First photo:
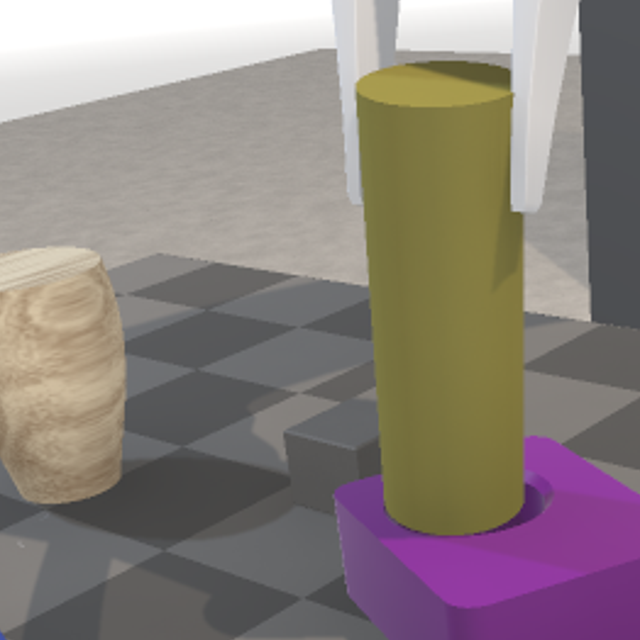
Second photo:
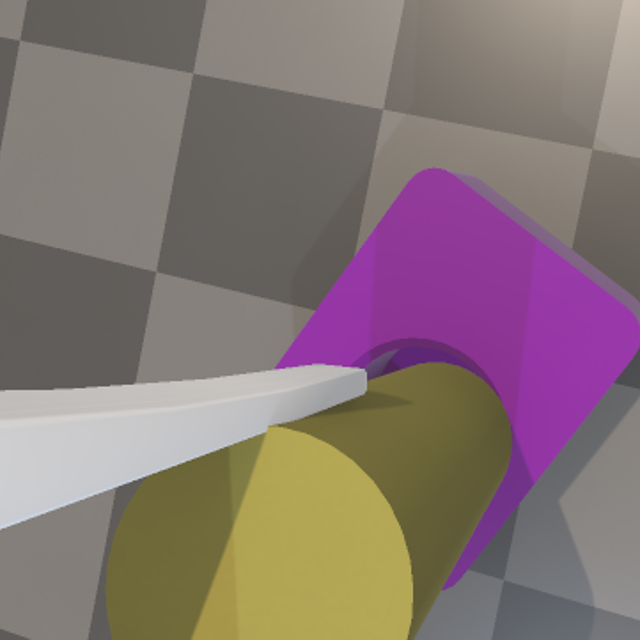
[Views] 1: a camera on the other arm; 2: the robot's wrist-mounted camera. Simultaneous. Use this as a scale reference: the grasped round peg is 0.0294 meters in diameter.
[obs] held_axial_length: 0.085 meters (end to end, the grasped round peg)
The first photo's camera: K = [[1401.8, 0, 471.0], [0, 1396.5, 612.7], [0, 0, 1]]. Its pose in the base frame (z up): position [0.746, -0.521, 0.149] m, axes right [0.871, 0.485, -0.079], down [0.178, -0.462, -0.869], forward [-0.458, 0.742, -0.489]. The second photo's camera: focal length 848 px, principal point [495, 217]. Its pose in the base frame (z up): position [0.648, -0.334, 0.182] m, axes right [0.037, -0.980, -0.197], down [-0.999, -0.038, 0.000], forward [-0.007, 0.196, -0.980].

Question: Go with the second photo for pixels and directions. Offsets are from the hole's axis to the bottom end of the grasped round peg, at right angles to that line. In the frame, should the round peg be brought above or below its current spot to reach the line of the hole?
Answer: Above

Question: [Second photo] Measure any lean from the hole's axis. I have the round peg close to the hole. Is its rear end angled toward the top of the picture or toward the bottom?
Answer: Top

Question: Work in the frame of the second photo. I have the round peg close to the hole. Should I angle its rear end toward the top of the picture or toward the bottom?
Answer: Bottom

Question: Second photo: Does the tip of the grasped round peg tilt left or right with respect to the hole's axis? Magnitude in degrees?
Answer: 4 degrees left

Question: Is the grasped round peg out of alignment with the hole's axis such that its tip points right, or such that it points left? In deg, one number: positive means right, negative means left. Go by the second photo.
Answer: -4
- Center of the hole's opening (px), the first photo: [468, 498]
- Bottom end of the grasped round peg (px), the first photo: [454, 497]
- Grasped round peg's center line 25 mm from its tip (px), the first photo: [450, 390]
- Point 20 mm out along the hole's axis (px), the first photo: [460, 410]
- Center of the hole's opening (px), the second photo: [415, 432]
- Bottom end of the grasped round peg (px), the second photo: [435, 440]
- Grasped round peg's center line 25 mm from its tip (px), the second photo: [405, 465]
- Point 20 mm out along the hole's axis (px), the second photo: [381, 461]
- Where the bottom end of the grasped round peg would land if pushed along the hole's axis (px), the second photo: [437, 437]
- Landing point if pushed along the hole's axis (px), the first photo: [455, 506]

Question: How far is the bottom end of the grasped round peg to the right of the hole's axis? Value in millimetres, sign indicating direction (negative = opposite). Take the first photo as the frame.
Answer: -3

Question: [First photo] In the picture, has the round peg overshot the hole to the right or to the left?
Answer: It has overshot to the left.

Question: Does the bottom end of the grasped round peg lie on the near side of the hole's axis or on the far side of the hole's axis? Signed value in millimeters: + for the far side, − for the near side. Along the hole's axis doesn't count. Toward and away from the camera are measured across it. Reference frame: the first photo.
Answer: -3

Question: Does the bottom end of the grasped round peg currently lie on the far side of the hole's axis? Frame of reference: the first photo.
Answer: No
